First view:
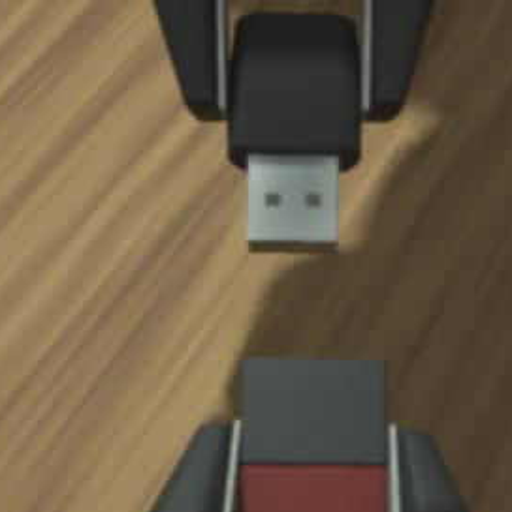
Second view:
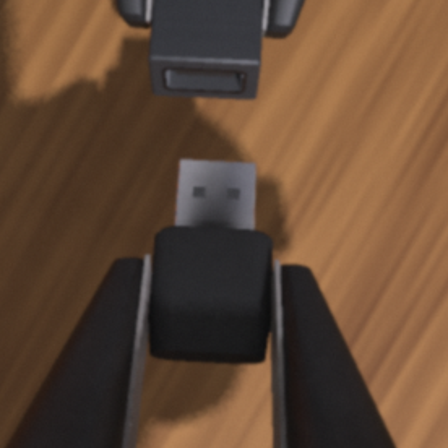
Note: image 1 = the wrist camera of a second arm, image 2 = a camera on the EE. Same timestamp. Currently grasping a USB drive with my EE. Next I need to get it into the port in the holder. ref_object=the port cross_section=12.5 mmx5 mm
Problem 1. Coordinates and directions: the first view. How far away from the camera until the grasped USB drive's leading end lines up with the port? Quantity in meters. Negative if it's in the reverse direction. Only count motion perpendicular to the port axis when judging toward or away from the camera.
0.000
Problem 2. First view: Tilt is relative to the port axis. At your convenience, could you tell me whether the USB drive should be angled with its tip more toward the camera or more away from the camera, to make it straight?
Toward
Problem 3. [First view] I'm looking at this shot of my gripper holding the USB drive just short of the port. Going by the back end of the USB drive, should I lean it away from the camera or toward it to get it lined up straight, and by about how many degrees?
Away from the camera, 1.6°
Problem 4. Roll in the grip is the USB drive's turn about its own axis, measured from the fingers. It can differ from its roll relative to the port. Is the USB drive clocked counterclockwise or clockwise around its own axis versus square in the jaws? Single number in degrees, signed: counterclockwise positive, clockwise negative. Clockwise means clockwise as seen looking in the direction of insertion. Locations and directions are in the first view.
0.1
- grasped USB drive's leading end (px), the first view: (292, 248)
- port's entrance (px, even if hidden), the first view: (314, 367)
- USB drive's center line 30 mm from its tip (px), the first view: (295, 35)
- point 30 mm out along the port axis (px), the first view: (316, 151)
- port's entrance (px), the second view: (204, 80)
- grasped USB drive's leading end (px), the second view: (217, 167)
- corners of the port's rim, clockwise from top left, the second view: (166, 69), (242, 73), (240, 91), (167, 87)
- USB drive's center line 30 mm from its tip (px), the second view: (207, 351)
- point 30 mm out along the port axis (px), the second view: (193, 248)
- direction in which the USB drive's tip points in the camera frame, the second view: [0.05, -0.94, 0.33]
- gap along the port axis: 0.016 m
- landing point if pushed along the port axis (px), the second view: (222, 80)
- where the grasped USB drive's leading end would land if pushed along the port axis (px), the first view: (290, 366)
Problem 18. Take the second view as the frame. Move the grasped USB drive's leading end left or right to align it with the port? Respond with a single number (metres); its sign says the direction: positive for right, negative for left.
-0.003
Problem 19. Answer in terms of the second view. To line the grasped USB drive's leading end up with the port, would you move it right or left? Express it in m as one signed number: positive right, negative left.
-0.003
